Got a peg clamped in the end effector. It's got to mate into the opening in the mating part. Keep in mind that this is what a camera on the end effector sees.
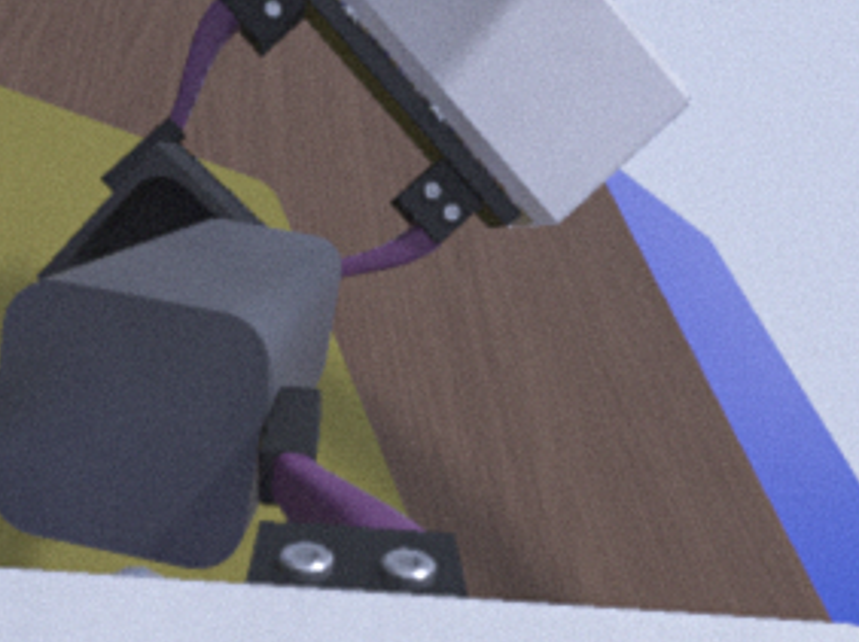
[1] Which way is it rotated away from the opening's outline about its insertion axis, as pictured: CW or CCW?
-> CCW
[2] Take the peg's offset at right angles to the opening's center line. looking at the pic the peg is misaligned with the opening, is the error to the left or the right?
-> to the right
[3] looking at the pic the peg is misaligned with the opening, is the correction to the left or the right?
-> to the left
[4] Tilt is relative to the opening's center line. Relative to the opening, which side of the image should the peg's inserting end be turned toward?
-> Left
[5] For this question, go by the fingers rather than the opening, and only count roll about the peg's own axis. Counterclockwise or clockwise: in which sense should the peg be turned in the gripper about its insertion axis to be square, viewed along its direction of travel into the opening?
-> Counterclockwise
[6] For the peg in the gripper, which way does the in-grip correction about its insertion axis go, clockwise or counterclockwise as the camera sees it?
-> counterclockwise
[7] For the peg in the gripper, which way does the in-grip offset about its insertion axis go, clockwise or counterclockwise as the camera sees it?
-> clockwise
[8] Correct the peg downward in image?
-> No
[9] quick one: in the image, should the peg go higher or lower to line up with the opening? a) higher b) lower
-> a
